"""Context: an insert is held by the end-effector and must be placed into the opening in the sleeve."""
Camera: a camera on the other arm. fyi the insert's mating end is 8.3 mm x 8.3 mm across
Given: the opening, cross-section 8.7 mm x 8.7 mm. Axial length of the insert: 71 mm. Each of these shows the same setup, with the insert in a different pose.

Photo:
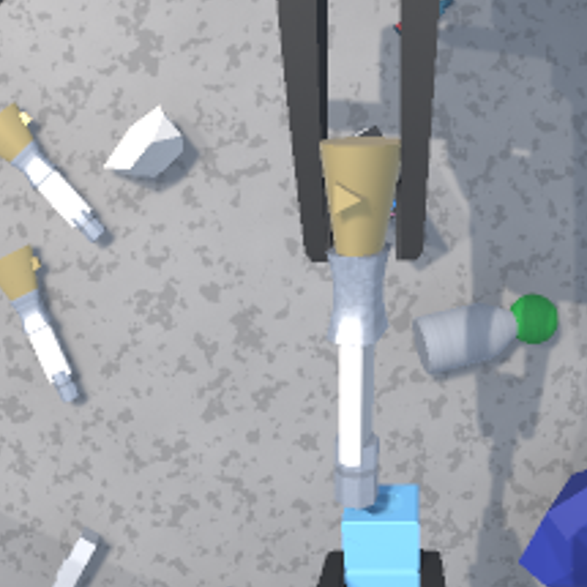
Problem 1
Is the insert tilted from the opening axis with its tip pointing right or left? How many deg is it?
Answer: Left, 3 deg
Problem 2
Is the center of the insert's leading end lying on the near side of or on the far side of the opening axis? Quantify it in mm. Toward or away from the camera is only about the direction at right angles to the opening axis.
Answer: Near side, 2 mm
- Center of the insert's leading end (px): (356, 498)

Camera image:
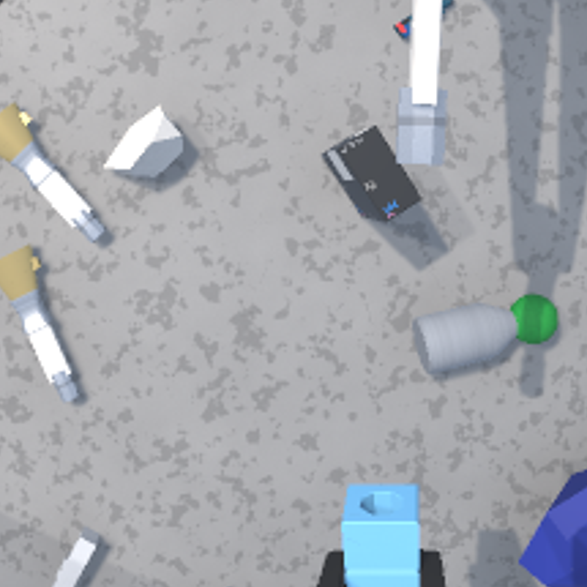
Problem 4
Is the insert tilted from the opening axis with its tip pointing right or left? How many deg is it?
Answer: Left, 3 deg
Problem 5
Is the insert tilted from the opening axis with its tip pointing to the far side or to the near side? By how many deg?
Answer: Near side, 5 deg
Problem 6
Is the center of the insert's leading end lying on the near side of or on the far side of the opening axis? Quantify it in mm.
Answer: Far side, 4 mm
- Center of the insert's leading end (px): (419, 163)

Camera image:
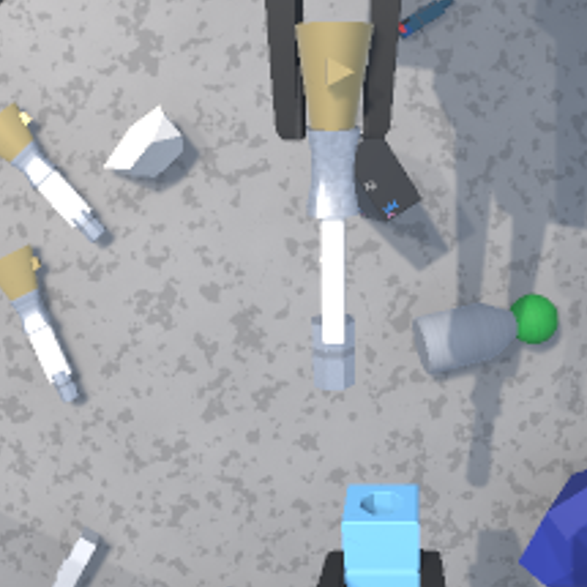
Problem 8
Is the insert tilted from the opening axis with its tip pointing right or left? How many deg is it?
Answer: Left, 2 deg
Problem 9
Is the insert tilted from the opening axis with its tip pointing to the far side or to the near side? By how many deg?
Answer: Far side, 2 deg
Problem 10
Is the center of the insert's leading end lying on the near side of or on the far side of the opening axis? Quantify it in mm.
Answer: Far side, 9 mm
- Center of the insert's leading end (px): (334, 382)
